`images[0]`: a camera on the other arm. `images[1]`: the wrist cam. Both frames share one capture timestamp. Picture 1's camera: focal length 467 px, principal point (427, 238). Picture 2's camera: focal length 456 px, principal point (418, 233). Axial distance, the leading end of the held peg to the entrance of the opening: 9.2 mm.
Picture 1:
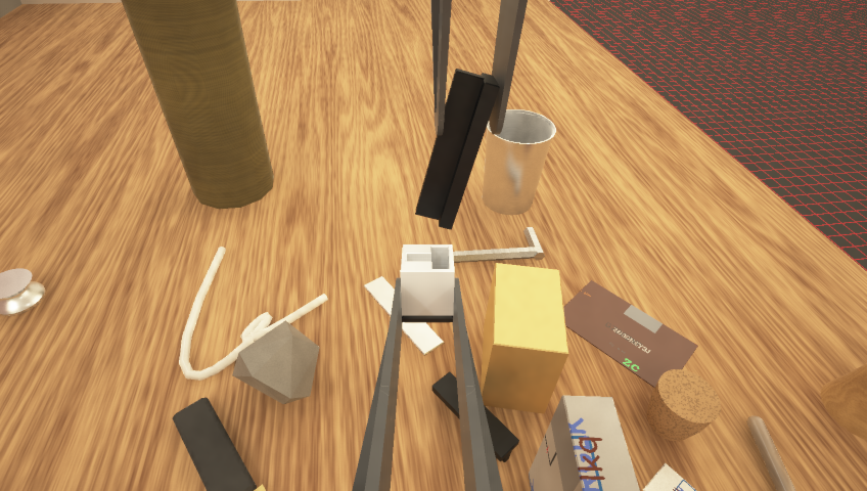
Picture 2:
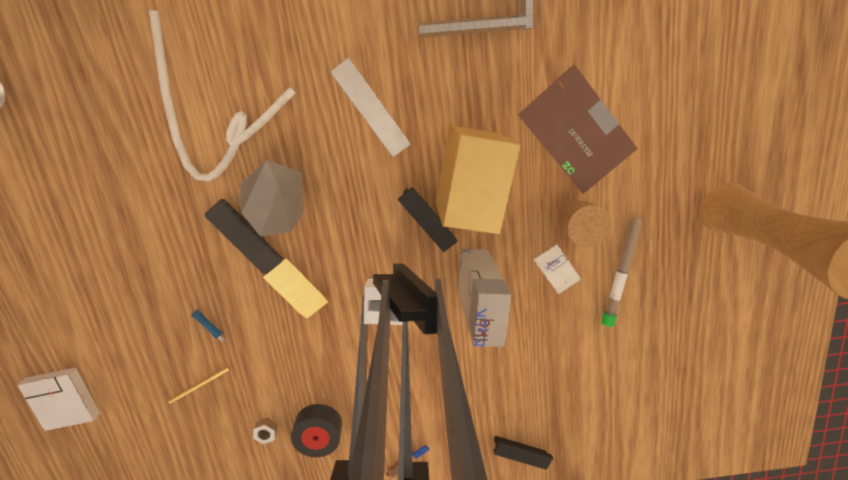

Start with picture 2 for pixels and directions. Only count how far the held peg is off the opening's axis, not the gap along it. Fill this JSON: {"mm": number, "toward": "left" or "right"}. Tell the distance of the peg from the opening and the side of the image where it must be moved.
{"mm": 2.8, "toward": "left"}
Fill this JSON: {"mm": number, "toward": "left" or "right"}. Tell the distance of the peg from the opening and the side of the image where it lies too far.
{"mm": 2.8, "toward": "right"}
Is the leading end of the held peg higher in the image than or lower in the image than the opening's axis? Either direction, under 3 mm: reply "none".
Higher
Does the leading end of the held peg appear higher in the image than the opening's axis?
Yes
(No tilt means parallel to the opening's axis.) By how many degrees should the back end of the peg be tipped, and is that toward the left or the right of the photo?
15°, toward the left.
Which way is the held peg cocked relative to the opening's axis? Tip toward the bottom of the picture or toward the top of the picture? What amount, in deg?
Up, 3°
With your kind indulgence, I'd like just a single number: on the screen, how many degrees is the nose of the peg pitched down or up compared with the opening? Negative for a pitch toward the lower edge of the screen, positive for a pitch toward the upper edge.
+3°
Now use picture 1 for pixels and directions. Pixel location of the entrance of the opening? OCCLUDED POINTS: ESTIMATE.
(427, 256)
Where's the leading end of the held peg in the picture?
(433, 216)
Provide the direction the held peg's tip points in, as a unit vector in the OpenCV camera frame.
[-0.25, 0.82, 0.52]
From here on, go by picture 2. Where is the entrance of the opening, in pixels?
(383, 305)
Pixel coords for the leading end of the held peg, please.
(387, 278)
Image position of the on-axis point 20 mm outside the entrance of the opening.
(380, 316)
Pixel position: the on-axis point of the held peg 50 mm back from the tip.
(414, 309)
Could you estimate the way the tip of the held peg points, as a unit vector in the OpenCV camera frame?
[-0.27, -0.15, 0.95]
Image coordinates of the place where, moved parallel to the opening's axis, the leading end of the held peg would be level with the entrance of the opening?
(388, 274)
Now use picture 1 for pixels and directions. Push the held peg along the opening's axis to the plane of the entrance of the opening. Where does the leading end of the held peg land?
(433, 236)
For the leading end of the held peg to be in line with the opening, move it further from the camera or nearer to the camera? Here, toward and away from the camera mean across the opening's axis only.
Nearer
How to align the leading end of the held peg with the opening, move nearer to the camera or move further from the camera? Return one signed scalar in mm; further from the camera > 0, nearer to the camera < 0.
-16.2
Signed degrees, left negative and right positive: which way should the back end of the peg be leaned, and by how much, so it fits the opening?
-15°
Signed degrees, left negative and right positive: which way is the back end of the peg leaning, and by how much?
+15°
